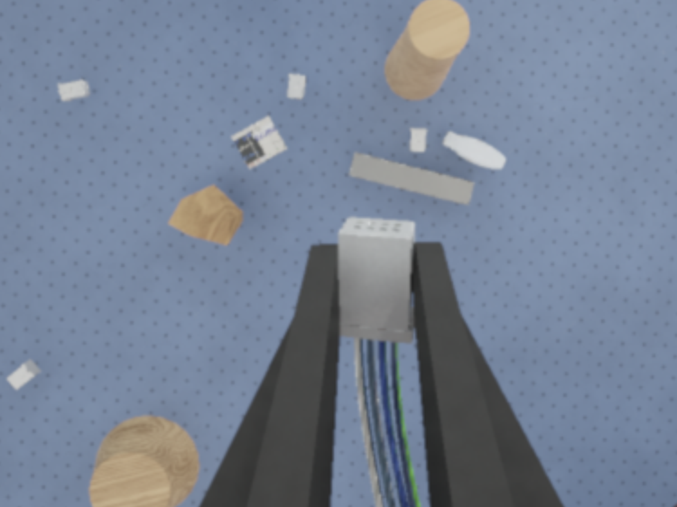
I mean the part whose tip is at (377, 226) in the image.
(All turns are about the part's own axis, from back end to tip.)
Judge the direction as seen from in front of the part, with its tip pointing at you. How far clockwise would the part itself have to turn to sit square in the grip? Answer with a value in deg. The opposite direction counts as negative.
-9.5

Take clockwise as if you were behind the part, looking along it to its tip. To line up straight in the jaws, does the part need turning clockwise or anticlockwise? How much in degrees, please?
clockwise, 9.5°

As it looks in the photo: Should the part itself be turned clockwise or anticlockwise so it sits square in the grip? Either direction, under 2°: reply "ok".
anticlockwise

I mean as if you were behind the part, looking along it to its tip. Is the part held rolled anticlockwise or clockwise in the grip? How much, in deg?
anticlockwise, 9.5°
